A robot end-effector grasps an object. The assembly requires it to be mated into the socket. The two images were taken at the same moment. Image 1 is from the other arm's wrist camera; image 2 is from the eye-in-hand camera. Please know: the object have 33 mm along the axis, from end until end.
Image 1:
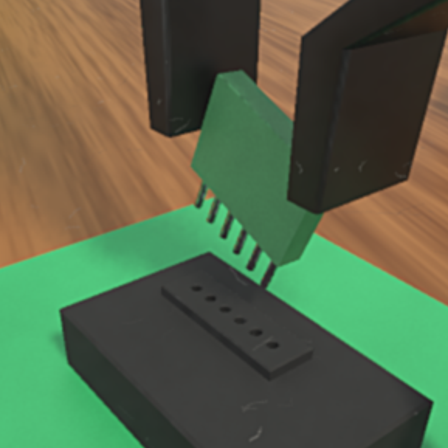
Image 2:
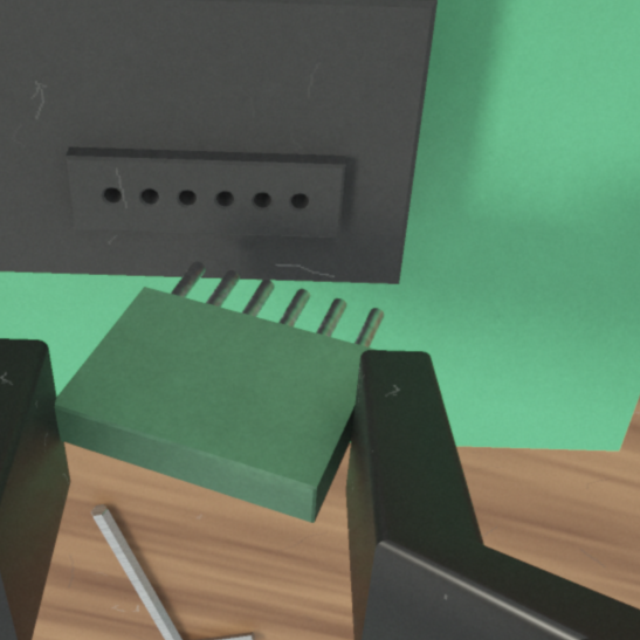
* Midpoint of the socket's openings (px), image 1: [232, 314]
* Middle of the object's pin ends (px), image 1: [229, 243]
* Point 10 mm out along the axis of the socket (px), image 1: [233, 274]
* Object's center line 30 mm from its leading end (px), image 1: [274, 132]
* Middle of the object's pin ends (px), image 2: [285, 289]
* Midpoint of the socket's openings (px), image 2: [206, 199]
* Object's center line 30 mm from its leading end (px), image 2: [189, 447]
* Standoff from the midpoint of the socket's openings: 9.3 mm
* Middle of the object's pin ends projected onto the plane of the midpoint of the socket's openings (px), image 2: [286, 250]
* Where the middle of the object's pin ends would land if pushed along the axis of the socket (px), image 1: [229, 279]

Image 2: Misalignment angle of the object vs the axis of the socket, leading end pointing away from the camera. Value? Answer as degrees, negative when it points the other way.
-4

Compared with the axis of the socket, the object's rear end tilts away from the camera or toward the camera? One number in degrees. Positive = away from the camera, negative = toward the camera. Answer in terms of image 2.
+4

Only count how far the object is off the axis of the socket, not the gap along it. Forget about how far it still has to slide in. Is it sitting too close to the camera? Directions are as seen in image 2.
No

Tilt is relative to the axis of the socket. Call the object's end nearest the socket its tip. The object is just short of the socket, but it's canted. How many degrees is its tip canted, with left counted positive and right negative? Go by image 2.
-20°

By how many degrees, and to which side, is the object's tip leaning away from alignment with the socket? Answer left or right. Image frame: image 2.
20 degrees, right

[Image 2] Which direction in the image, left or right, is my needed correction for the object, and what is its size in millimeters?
Left, 11.5 mm

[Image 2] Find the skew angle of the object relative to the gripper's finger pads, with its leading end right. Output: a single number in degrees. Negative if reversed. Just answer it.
+20

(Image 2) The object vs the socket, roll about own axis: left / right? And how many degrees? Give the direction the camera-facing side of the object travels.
0°

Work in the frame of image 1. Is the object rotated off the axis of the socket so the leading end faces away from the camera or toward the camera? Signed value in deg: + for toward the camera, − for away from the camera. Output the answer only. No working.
-14
